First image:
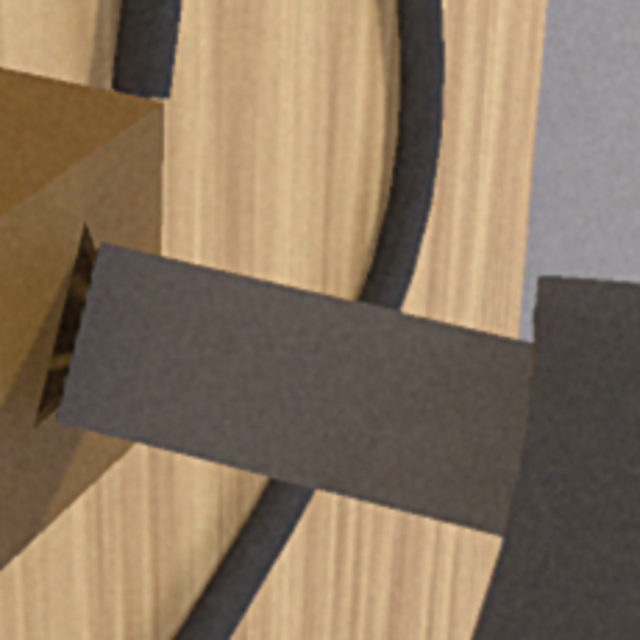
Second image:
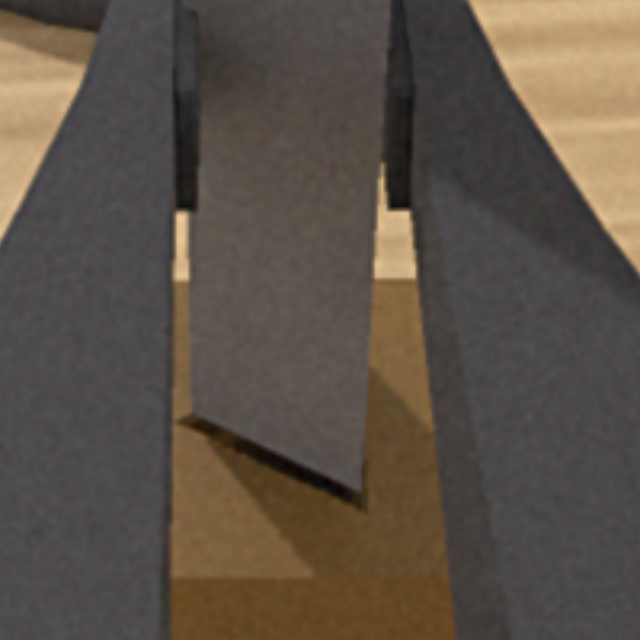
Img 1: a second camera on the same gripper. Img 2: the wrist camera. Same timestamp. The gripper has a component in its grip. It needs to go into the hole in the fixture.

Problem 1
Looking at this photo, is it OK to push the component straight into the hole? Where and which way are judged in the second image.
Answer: Yes. It's lined up and straight, so slide it straight in.
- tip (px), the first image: (97, 336)
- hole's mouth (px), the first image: (84, 331)
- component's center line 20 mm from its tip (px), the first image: (337, 395)
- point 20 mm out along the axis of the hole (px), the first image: (323, 391)
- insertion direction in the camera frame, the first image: [-0.93, -0.23, 0.27]
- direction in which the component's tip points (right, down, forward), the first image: [-0.93, -0.23, 0.27]
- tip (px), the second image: (301, 413)
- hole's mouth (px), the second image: (299, 421)
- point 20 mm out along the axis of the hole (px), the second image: (305, 254)
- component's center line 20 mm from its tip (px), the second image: (306, 245)
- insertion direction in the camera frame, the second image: [0.03, 0.67, 0.74]
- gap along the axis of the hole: 1 mm
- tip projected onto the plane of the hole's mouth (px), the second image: (301, 422)
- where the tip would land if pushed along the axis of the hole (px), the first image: (83, 333)
